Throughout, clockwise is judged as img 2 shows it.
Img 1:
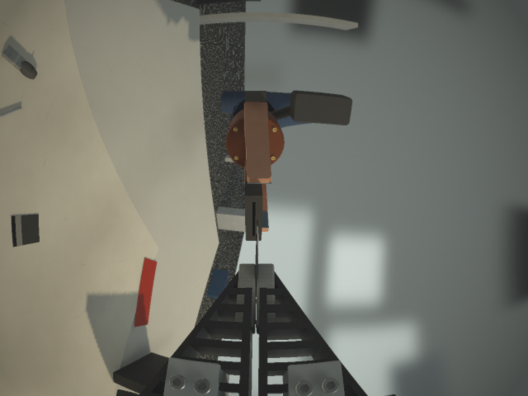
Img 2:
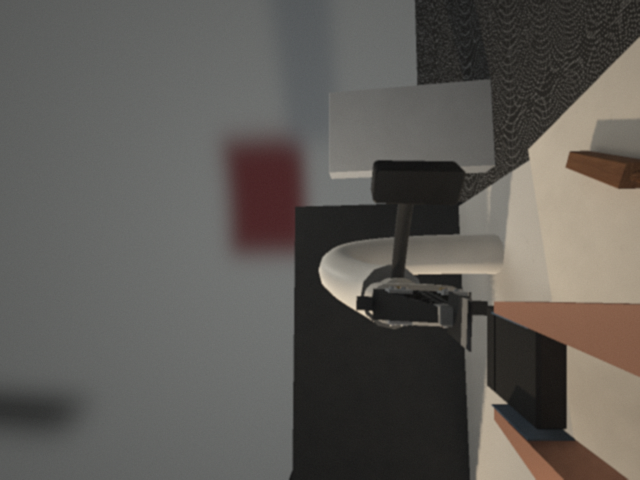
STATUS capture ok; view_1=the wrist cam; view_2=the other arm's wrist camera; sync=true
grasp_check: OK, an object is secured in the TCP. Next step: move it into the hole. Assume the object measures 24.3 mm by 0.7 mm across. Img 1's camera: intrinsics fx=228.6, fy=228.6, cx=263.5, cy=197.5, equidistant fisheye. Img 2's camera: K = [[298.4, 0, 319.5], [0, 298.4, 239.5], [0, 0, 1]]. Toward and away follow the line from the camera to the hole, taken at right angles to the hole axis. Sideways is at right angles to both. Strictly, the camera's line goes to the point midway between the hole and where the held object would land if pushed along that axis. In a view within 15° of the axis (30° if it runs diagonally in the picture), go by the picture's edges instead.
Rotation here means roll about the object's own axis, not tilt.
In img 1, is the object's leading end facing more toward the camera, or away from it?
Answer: away
